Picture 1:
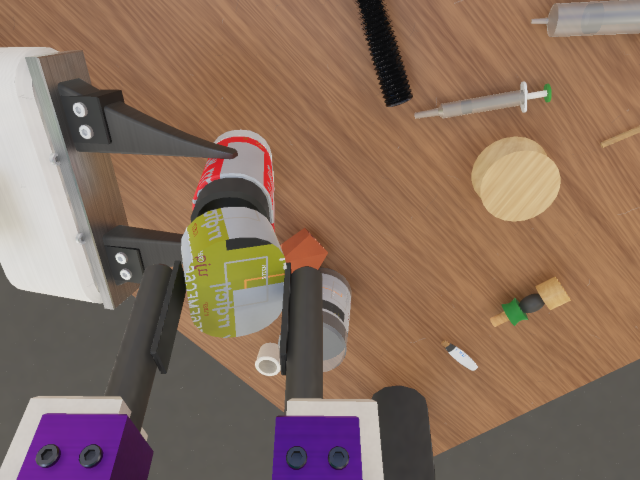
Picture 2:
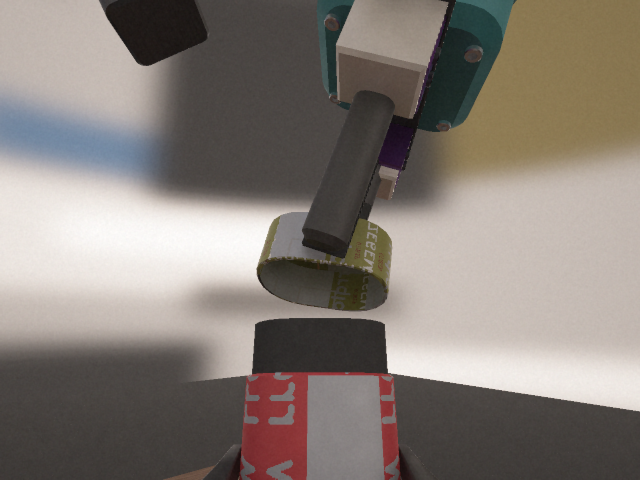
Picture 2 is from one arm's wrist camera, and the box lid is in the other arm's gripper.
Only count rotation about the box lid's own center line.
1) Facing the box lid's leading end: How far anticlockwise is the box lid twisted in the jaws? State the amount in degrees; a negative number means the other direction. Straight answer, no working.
+2
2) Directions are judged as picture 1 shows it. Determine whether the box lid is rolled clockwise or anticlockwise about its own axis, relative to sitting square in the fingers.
clockwise
